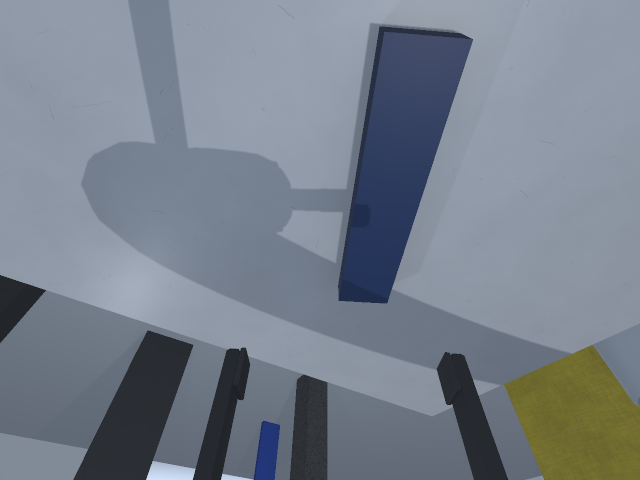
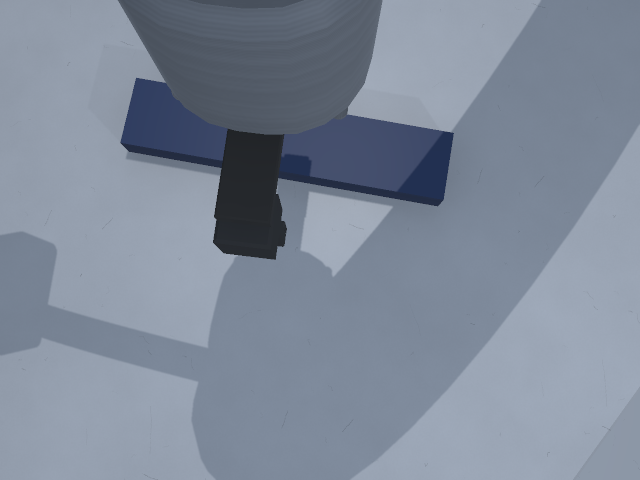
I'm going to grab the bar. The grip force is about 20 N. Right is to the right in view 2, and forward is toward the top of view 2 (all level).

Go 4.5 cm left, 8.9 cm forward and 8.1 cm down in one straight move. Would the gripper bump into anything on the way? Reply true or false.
false
